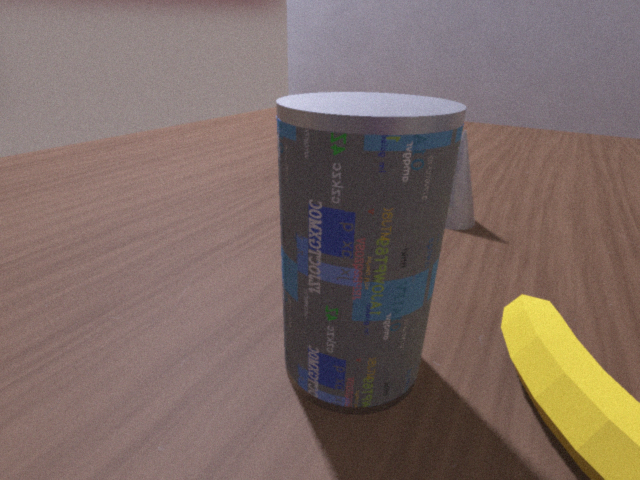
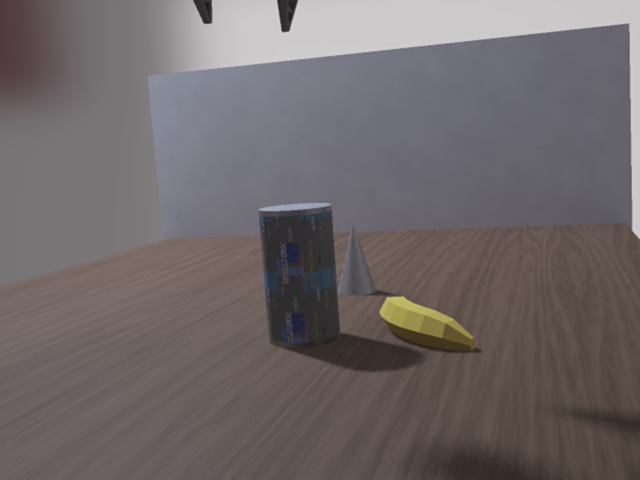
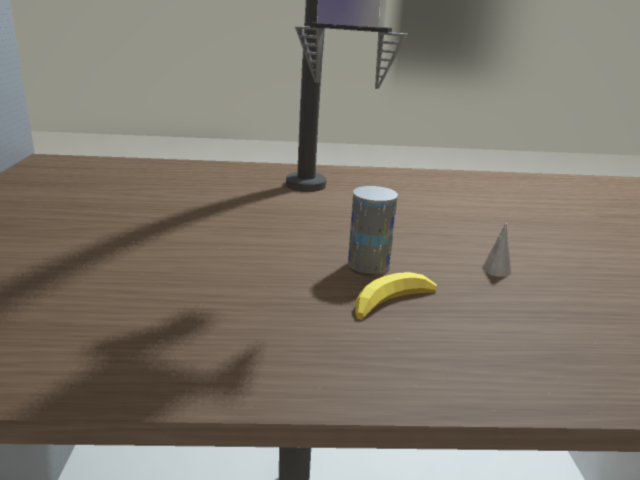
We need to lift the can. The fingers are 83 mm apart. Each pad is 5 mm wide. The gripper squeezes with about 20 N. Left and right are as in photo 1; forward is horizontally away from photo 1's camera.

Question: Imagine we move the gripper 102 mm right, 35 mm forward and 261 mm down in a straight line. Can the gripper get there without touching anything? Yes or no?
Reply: No
